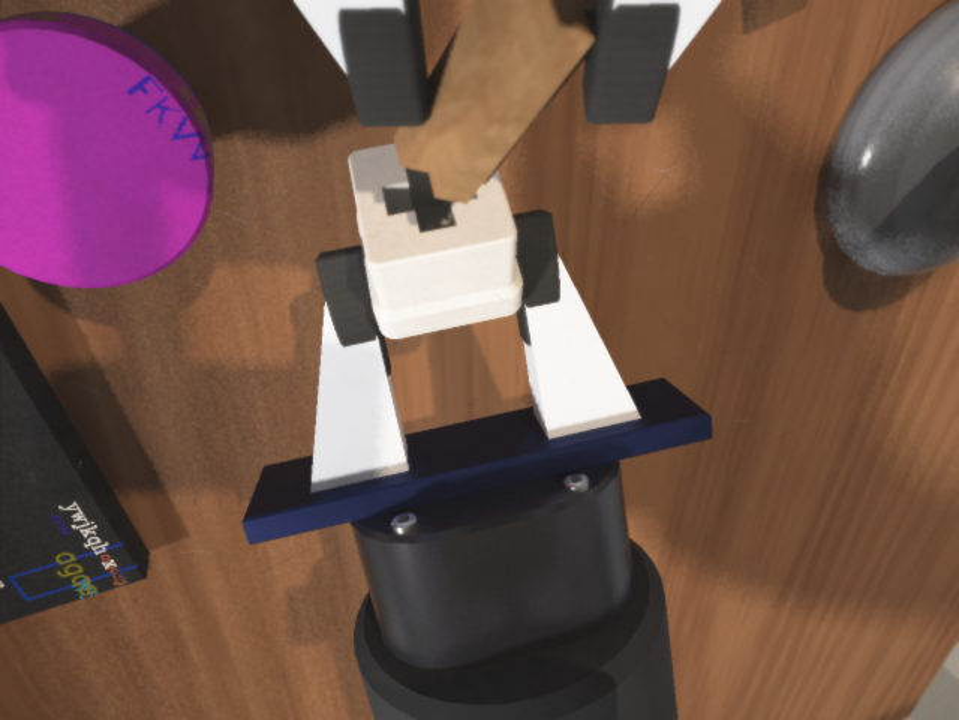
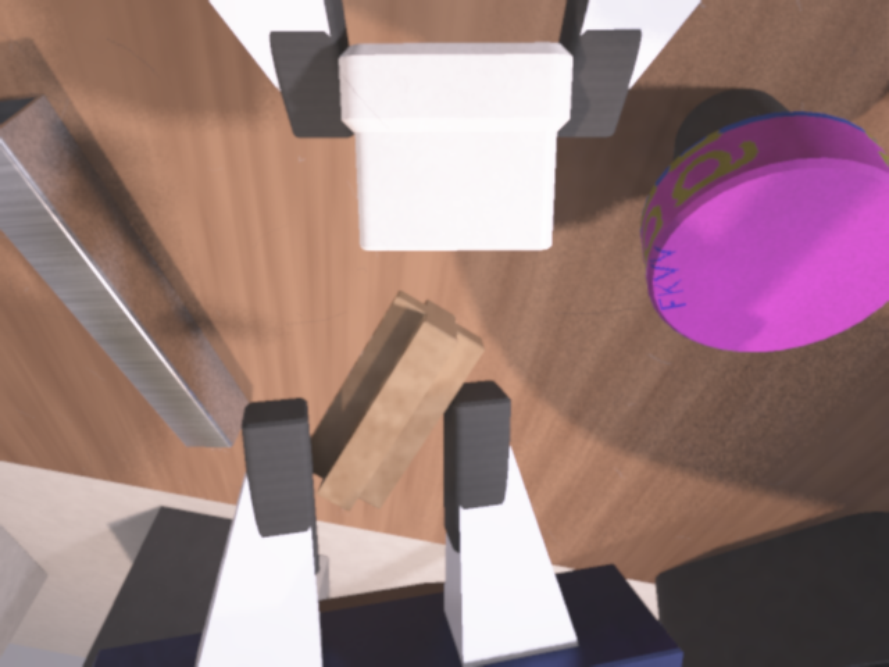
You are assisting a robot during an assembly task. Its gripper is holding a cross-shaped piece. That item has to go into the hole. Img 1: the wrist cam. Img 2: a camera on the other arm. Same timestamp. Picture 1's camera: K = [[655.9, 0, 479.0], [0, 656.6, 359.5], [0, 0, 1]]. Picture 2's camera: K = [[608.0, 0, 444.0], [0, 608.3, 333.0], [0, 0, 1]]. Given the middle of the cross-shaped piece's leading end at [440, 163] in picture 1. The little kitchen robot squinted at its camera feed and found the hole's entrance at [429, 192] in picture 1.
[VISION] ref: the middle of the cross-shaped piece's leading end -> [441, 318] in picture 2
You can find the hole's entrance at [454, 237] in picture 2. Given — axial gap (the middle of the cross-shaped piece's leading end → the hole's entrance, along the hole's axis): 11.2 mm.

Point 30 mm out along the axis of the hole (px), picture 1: [408, 37]
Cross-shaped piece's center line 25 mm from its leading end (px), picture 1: [534, 24]
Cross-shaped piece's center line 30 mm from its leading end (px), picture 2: [341, 477]
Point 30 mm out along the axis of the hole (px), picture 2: [454, 424]
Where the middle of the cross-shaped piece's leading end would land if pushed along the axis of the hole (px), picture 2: [441, 241]
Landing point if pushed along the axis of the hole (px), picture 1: [445, 210]
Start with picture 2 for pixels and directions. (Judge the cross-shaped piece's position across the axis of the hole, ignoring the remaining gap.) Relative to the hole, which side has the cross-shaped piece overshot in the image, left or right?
Left
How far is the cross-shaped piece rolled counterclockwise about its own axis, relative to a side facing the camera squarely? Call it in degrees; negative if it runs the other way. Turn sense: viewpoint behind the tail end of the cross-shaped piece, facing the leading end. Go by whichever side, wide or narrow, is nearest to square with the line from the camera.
-7
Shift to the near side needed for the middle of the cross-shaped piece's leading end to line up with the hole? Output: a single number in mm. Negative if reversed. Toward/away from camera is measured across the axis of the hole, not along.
-4
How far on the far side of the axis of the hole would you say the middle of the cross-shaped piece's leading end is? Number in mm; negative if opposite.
-4
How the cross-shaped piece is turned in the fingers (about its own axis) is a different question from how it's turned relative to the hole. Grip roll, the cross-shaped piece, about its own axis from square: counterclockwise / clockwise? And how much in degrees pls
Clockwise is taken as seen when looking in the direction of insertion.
Counterclockwise, 15°
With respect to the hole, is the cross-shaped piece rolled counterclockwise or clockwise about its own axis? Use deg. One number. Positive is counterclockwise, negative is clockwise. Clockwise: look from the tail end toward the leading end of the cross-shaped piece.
0
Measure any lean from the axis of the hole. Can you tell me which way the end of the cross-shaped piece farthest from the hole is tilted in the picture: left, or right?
Left
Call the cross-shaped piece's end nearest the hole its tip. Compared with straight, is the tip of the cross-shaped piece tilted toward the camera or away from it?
The tip is tilted 2° away from the camera.
